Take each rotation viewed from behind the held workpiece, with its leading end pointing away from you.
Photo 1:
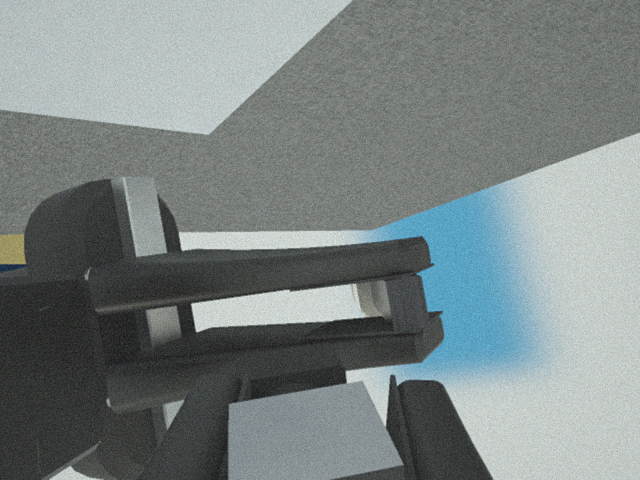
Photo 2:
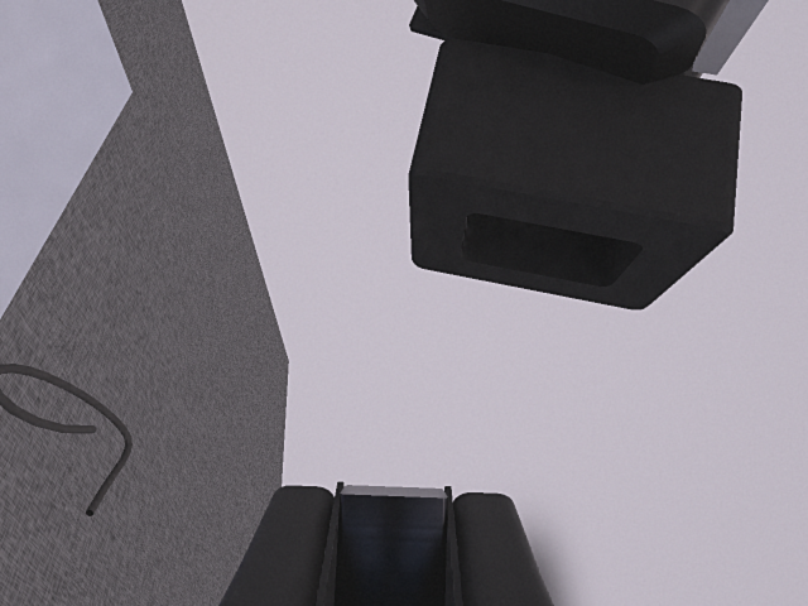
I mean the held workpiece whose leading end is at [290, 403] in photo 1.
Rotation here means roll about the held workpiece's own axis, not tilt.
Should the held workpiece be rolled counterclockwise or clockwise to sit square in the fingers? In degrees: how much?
Clockwise, 7.7°
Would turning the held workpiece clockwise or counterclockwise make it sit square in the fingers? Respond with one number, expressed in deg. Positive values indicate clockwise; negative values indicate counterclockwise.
7.7
